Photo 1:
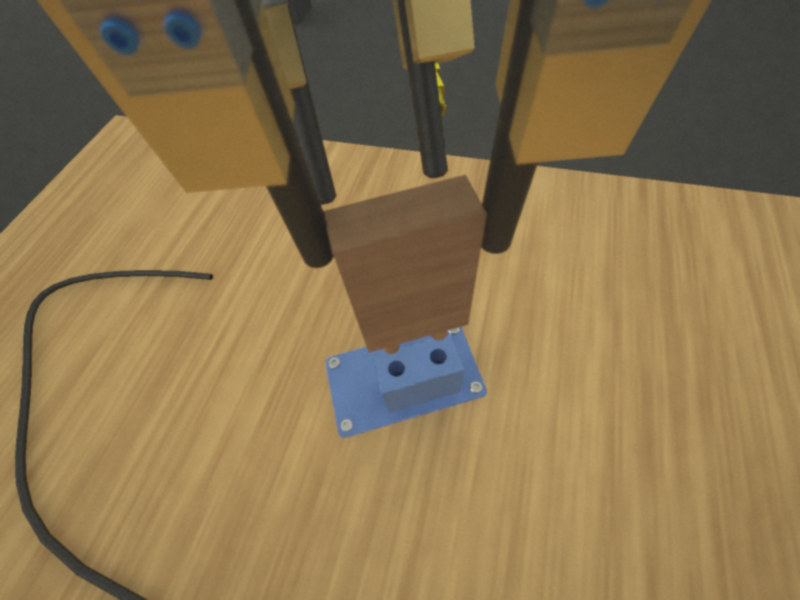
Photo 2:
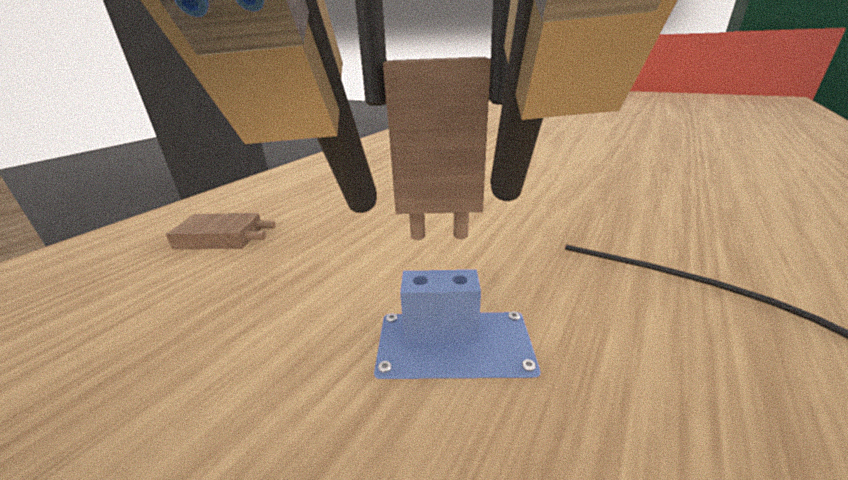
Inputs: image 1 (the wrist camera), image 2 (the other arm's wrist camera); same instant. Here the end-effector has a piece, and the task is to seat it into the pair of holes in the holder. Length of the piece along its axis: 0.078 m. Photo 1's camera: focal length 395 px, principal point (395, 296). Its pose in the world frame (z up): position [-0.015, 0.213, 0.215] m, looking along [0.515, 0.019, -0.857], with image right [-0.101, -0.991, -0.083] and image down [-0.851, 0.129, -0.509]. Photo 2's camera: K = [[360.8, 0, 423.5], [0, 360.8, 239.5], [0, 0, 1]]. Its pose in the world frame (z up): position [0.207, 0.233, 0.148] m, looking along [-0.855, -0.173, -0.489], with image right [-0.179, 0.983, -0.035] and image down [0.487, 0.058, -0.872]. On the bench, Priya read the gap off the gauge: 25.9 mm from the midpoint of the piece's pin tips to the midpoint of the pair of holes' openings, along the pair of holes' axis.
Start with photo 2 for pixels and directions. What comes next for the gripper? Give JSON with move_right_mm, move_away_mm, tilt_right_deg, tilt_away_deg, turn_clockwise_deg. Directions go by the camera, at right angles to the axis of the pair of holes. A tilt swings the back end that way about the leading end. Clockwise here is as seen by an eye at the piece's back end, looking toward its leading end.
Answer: {"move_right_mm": 0.0, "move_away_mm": 0.0, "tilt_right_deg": 0, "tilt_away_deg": 0, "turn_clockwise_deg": 0}
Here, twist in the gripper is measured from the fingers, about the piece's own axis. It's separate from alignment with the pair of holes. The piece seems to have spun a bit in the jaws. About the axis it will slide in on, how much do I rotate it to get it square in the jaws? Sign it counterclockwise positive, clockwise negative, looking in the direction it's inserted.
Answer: -12°
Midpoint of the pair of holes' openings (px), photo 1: (417, 362)
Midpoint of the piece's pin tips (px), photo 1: (415, 340)
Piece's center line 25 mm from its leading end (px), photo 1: (412, 311)
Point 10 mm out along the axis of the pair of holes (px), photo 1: (416, 354)
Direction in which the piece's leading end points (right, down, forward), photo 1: [0.08, 0.51, 0.85]
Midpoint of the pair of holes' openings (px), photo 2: (440, 280)
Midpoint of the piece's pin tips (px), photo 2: (439, 236)
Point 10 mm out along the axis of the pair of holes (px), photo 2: (439, 264)
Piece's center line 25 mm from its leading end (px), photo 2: (438, 188)
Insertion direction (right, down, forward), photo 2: [0.03, 0.87, 0.49]
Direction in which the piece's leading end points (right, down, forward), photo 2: [0.04, 0.87, 0.50]
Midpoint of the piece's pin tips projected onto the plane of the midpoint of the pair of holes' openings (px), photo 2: (440, 280)
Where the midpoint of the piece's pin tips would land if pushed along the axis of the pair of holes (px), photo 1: (417, 362)
